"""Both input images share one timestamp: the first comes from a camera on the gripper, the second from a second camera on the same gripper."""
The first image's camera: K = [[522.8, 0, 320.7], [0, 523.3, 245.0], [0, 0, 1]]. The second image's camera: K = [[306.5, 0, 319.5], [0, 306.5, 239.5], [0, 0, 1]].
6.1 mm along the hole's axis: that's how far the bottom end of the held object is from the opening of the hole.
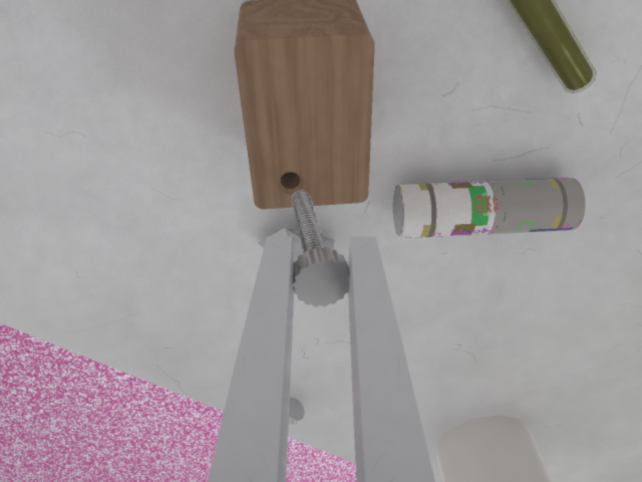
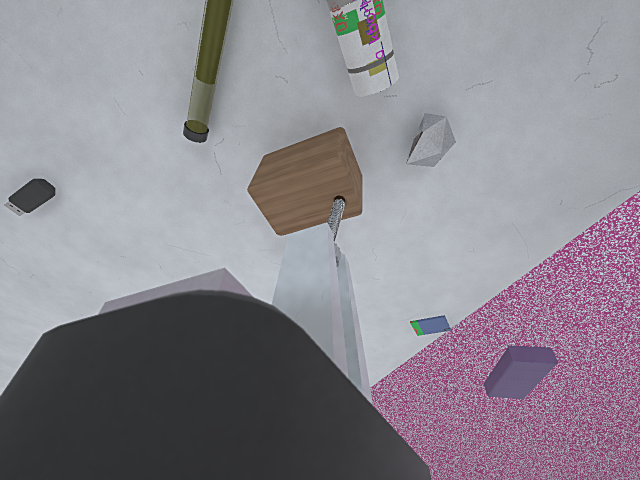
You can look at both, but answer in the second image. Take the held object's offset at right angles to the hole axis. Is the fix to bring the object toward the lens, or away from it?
Away from the lens, 3 mm.
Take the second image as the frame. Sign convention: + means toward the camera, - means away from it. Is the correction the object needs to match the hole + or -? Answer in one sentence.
The correction is -.
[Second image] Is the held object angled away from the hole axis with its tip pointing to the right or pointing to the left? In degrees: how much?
7 degrees right
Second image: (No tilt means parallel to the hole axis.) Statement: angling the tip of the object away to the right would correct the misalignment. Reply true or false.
false
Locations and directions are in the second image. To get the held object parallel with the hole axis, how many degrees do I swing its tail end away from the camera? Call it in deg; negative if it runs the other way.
2
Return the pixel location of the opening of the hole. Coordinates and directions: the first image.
(290, 182)
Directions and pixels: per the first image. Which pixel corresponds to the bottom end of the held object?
(300, 197)
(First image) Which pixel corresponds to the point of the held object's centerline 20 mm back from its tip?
(310, 234)
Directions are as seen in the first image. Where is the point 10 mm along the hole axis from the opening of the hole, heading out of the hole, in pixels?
(291, 201)
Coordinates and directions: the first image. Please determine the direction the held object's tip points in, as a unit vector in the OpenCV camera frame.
[-0.16, -0.57, 0.81]
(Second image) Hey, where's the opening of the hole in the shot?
(339, 201)
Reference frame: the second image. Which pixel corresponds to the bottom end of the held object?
(339, 203)
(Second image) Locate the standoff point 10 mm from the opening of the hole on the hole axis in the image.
(337, 213)
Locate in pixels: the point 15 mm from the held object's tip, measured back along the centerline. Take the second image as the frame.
(334, 221)
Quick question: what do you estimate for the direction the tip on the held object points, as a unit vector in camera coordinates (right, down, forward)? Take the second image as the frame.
[0.22, -0.64, 0.74]
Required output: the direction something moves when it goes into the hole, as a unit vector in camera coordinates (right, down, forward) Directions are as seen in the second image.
[0.11, -0.68, 0.72]
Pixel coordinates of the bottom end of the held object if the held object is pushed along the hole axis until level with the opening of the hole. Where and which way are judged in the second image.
(340, 196)
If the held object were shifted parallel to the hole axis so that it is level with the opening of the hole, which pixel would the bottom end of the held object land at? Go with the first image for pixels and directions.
(299, 186)
